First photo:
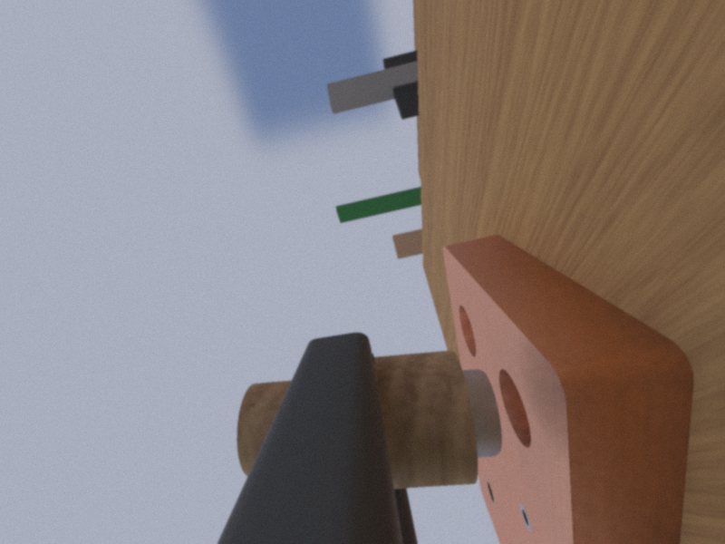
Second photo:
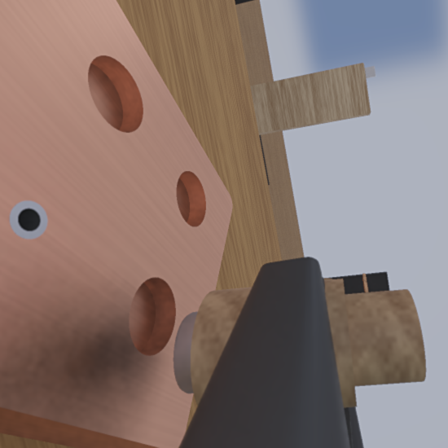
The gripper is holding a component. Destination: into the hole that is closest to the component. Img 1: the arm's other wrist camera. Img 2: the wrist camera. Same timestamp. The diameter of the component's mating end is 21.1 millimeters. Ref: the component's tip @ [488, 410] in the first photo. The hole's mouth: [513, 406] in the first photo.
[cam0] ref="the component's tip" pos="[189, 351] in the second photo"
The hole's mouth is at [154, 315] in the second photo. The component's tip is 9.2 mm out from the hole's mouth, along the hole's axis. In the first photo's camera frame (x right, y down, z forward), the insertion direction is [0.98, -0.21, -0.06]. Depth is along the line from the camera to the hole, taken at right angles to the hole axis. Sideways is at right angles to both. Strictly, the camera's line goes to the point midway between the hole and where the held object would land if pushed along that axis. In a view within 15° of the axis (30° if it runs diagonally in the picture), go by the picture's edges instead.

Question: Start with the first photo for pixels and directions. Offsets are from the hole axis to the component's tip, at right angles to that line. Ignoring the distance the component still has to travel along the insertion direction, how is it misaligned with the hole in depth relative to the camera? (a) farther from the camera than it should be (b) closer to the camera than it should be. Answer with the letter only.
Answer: b
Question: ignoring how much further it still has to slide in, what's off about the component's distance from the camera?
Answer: it's too close
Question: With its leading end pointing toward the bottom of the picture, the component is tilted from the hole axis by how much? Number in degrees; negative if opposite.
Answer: 6.0
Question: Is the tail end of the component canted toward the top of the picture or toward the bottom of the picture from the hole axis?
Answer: Up
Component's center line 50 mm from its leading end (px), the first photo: [301, 424]
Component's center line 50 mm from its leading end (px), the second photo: [366, 337]
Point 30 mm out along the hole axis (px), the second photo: [253, 305]
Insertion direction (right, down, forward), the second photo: [-0.98, 0.14, 0.17]
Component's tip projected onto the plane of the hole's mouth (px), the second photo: [160, 353]
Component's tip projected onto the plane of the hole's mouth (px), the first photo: [523, 403]
